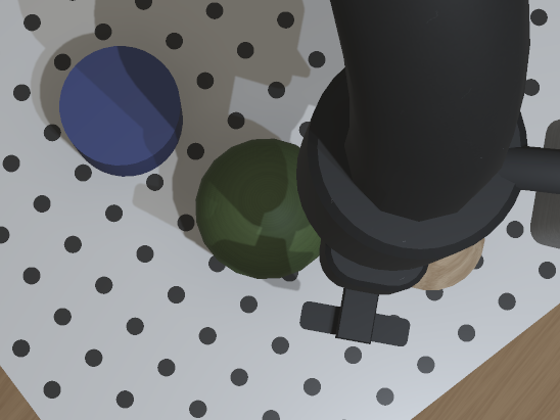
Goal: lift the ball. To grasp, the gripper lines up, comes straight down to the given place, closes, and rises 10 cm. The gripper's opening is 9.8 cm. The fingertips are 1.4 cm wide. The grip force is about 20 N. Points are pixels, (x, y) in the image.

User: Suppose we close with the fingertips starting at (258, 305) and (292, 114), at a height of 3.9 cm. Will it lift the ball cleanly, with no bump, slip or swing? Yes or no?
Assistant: Yes
